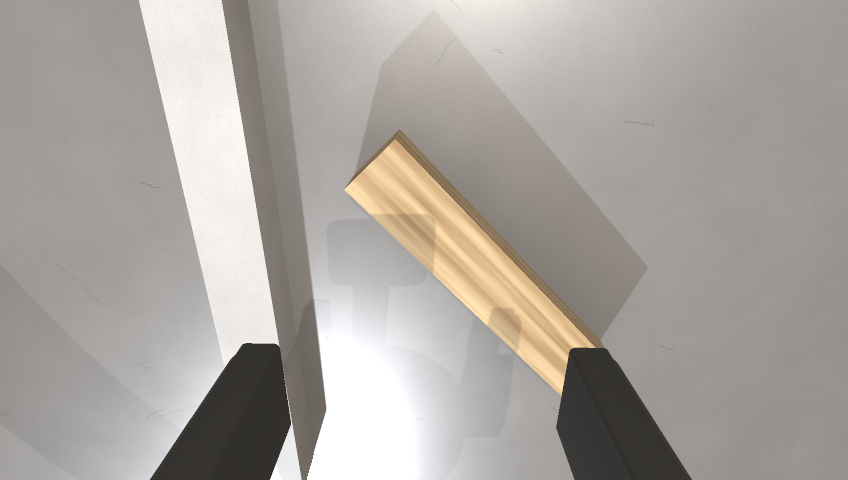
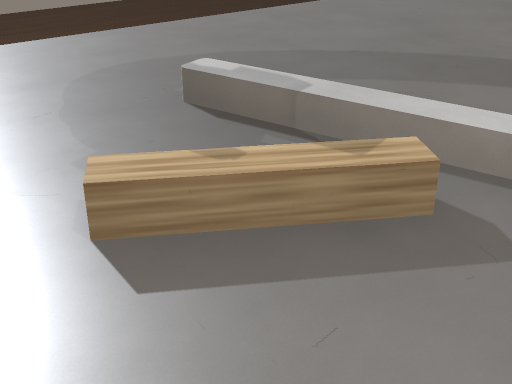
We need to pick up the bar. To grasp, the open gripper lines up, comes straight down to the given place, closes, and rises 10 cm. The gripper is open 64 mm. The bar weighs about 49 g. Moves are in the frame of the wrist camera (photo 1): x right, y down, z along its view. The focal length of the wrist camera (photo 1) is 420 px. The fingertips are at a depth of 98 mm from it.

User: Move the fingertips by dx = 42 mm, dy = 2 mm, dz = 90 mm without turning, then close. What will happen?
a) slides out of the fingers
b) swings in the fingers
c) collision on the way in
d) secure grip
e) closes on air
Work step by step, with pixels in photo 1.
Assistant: Open fingertips: (445, 319) and (588, 321)
Their height above the table: 6 mm
Way in: a finger hits the bar at (601, 367).
Answer: c

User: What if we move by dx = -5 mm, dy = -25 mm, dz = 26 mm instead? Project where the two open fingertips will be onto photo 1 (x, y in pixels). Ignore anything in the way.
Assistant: (296, 272) and (514, 274)

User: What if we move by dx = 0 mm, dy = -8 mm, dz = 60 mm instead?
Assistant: (338, 308) and (509, 311)

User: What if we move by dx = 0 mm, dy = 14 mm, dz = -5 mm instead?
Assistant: (279, 457) and (569, 462)

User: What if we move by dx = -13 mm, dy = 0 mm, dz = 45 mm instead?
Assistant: (291, 339) and (479, 342)

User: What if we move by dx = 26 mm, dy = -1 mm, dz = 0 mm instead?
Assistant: (397, 382) and (672, 386)

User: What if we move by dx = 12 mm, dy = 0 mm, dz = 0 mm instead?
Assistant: (336, 386) and (612, 390)

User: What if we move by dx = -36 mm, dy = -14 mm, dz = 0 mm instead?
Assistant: (133, 327) and (408, 330)

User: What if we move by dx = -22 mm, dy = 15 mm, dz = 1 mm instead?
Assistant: (194, 448) and (465, 452)
